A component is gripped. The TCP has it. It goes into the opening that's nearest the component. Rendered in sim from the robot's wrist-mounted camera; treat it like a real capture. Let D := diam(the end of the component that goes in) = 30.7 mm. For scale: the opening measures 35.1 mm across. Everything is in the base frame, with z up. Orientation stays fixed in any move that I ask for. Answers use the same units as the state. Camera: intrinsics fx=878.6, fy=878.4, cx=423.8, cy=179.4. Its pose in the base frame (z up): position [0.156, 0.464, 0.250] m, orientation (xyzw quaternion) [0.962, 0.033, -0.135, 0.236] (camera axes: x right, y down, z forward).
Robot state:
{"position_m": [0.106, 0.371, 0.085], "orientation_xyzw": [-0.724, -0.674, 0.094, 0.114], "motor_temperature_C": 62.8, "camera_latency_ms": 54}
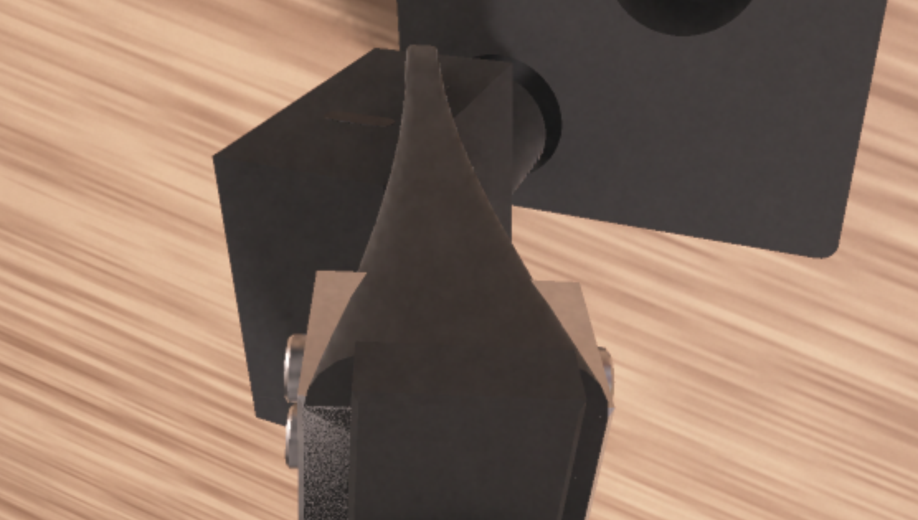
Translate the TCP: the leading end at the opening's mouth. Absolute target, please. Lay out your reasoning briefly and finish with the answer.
Now at [0.106, 0.371, 0.085]
Move by [0.001, 0.000, -0.006]
x: 0.106 + 0.001 = 0.107
y: 0.371 + 0.000 = 0.371
z: 0.085 - 0.006 = 0.079
=> [0.107, 0.371, 0.079]
